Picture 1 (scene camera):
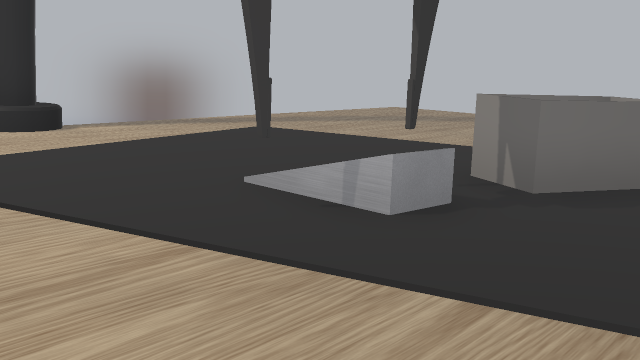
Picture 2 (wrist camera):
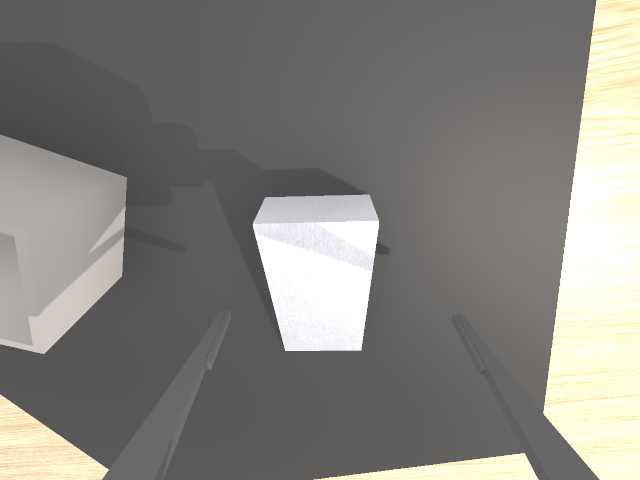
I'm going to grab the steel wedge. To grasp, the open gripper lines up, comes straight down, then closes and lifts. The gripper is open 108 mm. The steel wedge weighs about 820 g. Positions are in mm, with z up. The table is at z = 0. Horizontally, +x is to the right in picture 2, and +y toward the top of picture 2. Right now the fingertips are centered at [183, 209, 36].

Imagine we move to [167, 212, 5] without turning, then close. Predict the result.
It's held firmly, and lifts cleanly.

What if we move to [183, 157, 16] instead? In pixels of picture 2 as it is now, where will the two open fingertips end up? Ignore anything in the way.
[252, 349] and [420, 352]

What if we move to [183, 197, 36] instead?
[235, 330] and [446, 333]

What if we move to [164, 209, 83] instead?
[139, 410] and [448, 415]

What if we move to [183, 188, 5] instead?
[250, 302] and [424, 305]

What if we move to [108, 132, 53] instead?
[114, 431] and [301, 434]
